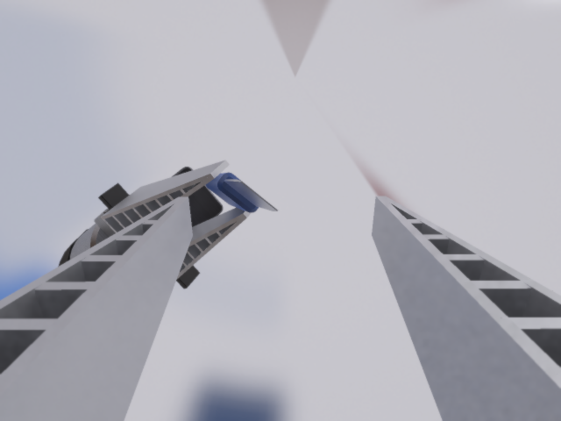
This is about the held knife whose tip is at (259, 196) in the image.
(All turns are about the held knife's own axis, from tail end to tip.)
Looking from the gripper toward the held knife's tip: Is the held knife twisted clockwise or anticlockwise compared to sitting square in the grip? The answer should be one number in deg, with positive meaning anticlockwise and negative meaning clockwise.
-12.7
